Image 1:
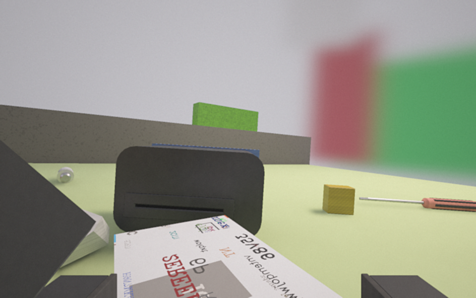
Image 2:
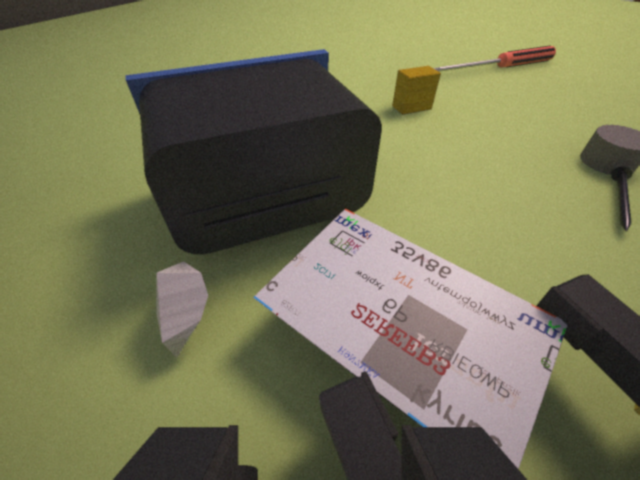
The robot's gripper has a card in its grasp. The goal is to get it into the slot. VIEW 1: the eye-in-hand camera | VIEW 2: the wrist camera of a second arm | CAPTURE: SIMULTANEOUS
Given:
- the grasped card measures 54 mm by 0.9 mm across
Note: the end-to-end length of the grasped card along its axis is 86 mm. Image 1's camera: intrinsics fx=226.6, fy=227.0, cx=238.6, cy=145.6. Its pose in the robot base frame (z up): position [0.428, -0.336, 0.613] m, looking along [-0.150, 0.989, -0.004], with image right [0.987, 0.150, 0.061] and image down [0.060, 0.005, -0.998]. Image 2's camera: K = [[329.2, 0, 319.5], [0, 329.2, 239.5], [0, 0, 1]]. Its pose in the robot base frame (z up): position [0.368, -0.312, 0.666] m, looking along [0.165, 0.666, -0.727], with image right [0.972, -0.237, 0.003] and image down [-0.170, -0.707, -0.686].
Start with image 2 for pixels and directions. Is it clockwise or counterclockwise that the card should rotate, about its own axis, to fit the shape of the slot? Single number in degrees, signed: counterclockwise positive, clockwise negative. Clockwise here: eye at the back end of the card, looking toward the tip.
-3
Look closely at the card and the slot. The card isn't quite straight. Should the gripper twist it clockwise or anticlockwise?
clockwise
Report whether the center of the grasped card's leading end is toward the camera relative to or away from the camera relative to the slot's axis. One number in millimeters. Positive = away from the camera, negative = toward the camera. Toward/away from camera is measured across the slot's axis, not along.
1.6
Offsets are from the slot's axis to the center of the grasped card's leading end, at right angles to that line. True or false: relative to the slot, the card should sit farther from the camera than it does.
False
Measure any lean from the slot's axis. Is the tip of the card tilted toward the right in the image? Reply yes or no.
no
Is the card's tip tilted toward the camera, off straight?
Yes.
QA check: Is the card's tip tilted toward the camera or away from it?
The tip is tilted 8° toward the camera.
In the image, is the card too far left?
No
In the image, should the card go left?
Yes
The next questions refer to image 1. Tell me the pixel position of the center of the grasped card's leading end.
(175, 224)
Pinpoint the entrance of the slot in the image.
(178, 208)
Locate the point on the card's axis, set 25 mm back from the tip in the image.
(190, 245)
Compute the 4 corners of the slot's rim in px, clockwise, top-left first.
(135, 204), (222, 209), (221, 212), (135, 207)
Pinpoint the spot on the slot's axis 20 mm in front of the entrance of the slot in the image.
(168, 219)
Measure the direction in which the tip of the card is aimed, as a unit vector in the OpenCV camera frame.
[-0.48, -0.03, 0.87]
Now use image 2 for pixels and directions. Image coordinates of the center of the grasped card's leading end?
(304, 249)
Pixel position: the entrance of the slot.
(269, 209)
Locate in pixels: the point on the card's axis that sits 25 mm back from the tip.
(358, 282)
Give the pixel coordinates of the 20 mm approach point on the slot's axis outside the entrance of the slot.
(284, 240)
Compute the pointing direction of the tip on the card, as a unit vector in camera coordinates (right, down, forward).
[-0.78, -0.46, 0.43]
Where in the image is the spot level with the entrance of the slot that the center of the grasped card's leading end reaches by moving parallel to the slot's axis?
(282, 206)
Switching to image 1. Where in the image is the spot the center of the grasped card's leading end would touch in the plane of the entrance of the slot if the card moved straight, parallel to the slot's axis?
(188, 209)
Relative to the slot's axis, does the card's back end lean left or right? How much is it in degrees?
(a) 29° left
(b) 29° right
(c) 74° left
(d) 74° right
b
